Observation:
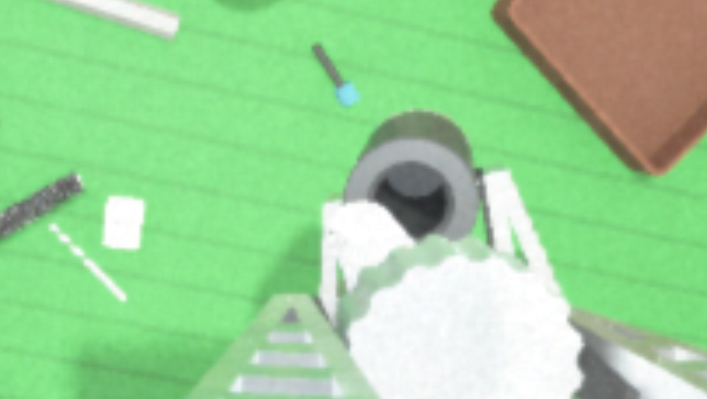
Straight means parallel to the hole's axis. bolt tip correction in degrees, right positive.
14
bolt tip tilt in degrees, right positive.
-14
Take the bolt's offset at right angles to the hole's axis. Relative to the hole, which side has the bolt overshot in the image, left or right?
Left
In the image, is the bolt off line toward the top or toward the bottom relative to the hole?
Toward the bottom
